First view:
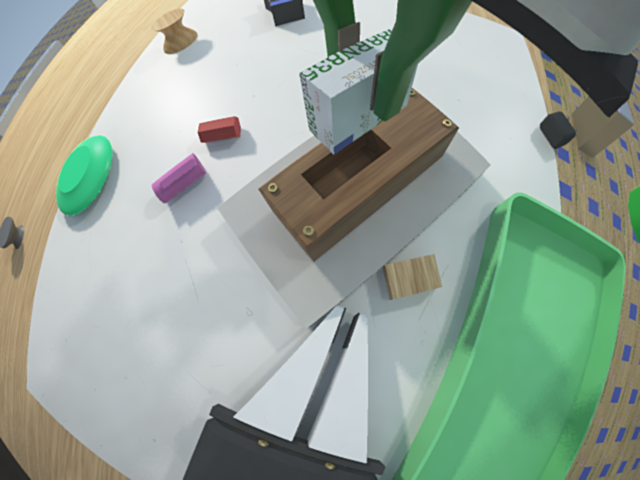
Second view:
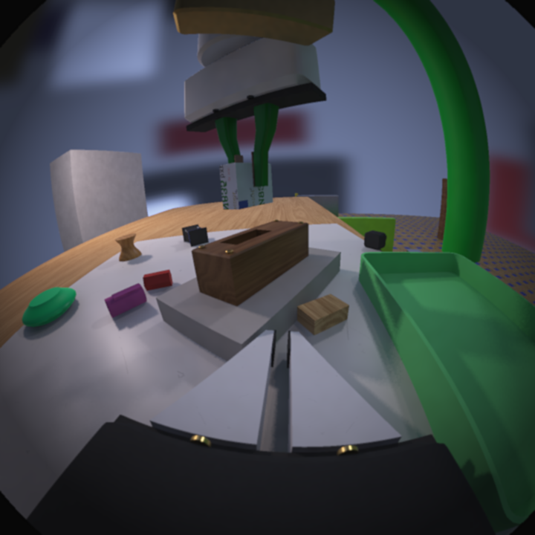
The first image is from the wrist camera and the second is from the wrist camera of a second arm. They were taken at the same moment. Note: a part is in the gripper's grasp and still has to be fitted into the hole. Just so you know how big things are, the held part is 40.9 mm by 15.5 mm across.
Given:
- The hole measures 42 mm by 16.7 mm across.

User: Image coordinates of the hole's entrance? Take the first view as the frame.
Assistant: (347, 160)

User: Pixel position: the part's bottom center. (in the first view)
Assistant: (359, 116)

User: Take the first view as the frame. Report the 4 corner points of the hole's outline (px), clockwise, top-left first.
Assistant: (300, 174), (368, 126), (391, 148), (323, 199)

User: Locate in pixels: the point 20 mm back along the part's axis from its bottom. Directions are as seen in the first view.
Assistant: (362, 82)

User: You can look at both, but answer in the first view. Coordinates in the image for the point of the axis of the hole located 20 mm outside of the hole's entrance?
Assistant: (348, 135)

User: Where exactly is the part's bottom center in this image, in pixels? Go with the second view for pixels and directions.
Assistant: (249, 205)

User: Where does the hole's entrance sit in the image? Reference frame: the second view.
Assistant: (247, 236)

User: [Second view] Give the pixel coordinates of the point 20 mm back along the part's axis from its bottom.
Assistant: (247, 179)

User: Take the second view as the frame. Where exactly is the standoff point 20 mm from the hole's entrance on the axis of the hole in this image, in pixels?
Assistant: (245, 209)

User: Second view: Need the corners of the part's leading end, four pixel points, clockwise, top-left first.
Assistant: (223, 209), (258, 202), (273, 202), (239, 209)

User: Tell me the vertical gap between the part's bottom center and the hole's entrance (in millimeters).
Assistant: 21.7 mm

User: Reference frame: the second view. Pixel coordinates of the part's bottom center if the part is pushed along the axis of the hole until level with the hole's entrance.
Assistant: (251, 232)

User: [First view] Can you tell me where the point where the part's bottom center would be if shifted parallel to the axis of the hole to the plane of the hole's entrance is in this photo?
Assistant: (357, 144)

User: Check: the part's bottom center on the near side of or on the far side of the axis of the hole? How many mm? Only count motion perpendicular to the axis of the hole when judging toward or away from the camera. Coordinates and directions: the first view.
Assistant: Far side, 9.2 mm

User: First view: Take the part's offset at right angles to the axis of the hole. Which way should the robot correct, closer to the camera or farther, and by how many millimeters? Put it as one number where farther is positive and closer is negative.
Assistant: -9.2 mm
